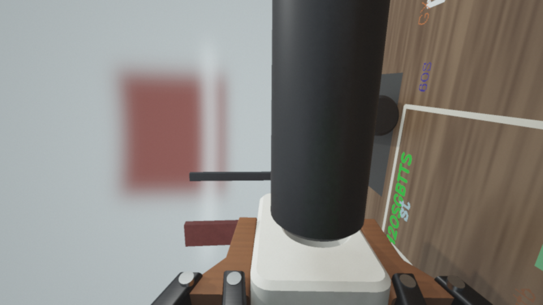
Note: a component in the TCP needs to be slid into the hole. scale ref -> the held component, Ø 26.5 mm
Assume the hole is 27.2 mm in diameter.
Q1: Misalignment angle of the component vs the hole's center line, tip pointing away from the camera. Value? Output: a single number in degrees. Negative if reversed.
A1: 1
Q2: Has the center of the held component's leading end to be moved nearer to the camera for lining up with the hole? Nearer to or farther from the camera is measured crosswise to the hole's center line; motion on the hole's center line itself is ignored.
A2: no
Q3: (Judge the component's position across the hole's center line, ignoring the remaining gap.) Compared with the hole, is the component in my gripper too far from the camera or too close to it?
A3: It's too close to the camera.
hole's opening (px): x=315, y=225
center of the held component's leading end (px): x=315, y=217
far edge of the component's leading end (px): x=316, y=200
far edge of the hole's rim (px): x=316, y=210
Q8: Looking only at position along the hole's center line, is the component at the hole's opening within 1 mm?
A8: no
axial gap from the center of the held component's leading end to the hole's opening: 18.8 mm
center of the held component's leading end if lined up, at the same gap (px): x=318, y=183
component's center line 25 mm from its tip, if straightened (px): x=320, y=134
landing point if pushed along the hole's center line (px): x=312, y=272
